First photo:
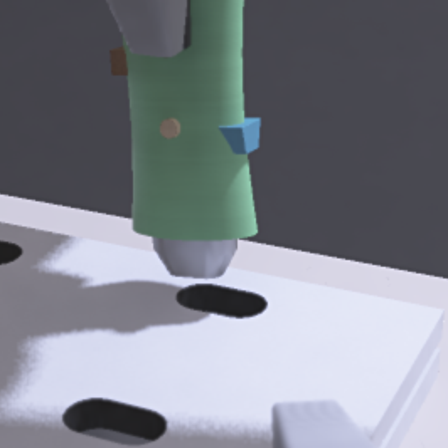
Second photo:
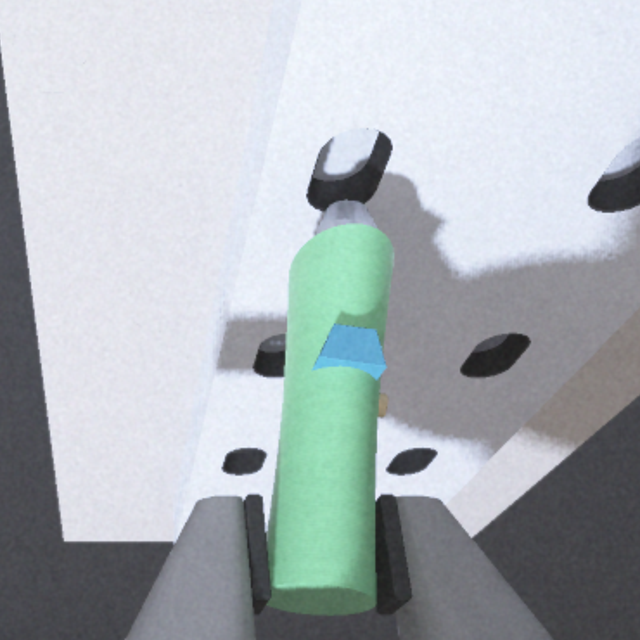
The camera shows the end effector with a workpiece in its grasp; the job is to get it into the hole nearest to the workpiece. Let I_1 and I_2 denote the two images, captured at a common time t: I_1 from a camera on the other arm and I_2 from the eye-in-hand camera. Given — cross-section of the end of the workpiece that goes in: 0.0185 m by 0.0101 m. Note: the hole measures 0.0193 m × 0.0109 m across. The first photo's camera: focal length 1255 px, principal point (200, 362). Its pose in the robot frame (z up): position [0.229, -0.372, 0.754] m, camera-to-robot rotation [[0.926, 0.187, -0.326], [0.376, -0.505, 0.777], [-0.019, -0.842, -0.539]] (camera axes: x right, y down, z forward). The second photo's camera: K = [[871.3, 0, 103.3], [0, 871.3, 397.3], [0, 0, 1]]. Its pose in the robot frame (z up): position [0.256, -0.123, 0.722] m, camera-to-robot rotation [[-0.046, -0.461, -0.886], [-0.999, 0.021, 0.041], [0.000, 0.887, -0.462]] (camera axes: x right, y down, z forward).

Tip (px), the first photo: (196, 273)
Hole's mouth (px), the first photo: (221, 300)
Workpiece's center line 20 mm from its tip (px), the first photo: (190, 180)
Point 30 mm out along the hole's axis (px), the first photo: (219, 169)
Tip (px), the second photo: (343, 220)
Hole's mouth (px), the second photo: (348, 173)
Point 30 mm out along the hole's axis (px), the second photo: (374, 328)
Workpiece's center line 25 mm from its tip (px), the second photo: (332, 356)
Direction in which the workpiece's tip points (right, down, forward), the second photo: [0.16, -0.92, 0.35]
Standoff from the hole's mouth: 5 mm
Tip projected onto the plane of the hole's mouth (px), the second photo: (339, 196)
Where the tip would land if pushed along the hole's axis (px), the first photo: (197, 295)
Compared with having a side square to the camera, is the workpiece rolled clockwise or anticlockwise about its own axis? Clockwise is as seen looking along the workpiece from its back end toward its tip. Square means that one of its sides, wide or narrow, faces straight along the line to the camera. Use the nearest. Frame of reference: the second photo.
Clockwise
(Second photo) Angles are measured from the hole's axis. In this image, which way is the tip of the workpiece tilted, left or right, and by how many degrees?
Right, 11.0 degrees
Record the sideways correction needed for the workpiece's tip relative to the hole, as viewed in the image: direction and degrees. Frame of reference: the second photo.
Left, 11.0°
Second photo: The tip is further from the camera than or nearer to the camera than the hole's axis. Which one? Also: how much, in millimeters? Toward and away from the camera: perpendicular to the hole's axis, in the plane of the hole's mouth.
5 mm further
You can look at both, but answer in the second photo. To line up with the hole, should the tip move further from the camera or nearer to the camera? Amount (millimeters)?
5 mm nearer
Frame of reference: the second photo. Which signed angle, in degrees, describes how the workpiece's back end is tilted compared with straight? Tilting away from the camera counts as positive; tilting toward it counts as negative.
+3.4°
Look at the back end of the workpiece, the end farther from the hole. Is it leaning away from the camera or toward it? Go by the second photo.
Away
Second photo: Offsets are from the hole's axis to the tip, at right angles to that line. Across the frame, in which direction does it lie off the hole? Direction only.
left
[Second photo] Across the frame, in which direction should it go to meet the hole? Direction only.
right
